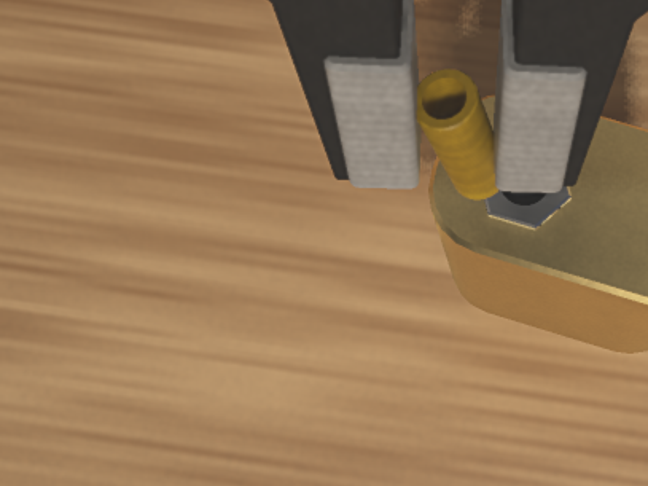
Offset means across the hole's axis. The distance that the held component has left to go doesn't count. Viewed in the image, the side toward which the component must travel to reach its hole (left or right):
Right
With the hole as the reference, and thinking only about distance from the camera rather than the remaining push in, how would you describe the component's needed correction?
Further from the camera
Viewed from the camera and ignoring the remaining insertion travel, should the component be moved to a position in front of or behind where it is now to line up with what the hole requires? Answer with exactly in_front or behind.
behind
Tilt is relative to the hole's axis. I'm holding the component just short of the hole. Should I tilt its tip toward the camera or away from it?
Away from the camera.
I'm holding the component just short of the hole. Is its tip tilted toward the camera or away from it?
Toward the camera.
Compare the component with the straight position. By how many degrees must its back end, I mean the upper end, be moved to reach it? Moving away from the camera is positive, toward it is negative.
-2°
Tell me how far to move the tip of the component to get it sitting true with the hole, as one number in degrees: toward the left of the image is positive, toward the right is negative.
9°
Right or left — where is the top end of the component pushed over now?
It is pushed over to the left.
